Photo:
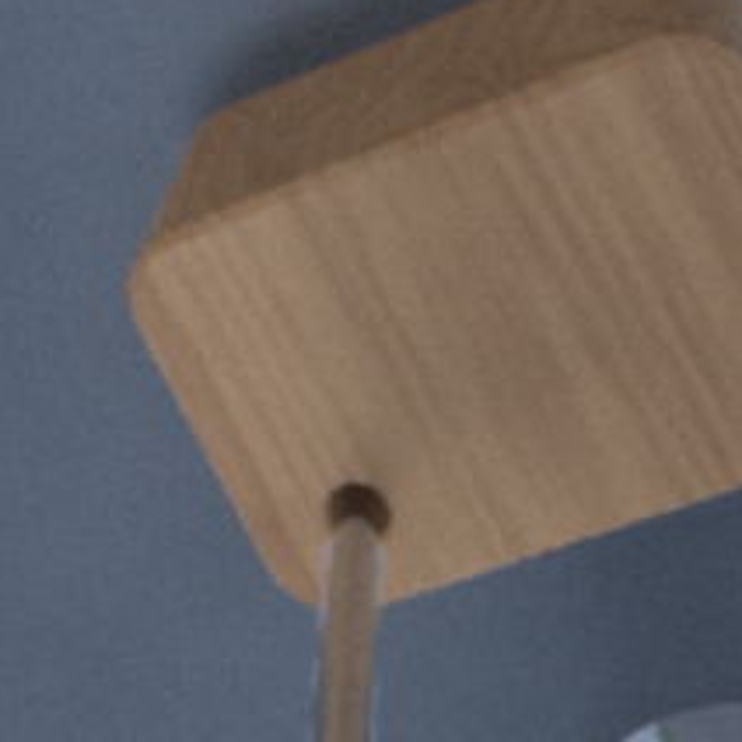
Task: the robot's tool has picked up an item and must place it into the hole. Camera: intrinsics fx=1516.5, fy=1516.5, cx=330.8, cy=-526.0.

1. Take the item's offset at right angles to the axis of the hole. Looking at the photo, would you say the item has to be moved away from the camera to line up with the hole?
Yes

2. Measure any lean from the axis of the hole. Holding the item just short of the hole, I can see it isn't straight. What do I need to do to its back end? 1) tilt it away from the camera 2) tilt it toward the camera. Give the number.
1

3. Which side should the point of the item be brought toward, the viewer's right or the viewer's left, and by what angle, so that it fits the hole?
The viewer's right, 5°

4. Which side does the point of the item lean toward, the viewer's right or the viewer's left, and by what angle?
The viewer's left, 5°
